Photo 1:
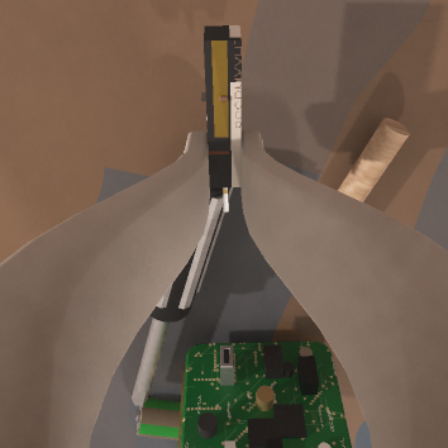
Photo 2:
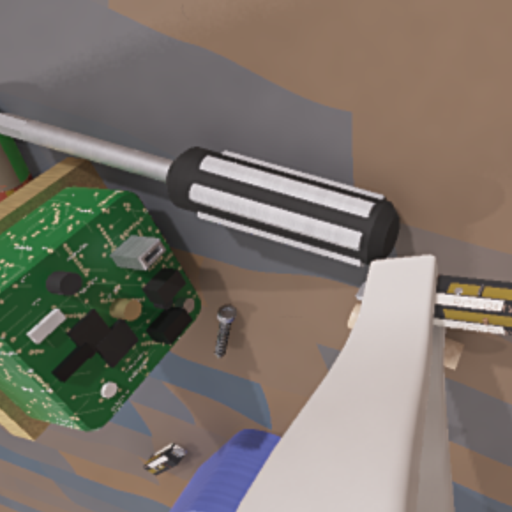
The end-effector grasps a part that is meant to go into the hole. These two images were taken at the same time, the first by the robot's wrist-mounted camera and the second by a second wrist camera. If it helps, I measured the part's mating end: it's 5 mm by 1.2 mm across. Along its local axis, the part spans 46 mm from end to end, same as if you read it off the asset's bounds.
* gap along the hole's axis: 66.8 mm
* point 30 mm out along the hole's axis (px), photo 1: (226, 294)
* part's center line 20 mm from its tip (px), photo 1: (224, 140)
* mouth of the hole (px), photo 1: (226, 355)
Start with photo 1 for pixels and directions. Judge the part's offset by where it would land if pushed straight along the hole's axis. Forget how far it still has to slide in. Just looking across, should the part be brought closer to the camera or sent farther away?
farther away
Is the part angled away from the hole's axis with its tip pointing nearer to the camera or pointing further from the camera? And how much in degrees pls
0.0°
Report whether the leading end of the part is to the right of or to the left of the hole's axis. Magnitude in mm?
0.1 mm right
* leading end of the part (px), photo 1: (225, 206)
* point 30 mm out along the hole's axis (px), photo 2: (242, 264)
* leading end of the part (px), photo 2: (360, 290)
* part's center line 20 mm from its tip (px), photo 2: (437, 299)
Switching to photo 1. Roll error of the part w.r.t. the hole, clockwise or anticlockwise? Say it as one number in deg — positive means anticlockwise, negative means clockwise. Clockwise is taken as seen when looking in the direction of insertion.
0.0
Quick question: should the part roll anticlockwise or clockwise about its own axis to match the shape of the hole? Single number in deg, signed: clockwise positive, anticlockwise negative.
0.0
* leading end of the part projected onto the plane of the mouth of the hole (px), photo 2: (144, 263)
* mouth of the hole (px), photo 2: (153, 254)
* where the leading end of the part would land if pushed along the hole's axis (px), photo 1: (227, 365)
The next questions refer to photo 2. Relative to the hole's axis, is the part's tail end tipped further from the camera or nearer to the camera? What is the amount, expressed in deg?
0.4° nearer
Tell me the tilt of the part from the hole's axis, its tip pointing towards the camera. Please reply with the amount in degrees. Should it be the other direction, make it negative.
-0.4
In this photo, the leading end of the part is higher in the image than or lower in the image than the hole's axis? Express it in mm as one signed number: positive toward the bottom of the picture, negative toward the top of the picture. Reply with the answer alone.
+2.7
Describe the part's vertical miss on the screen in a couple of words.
Too far down
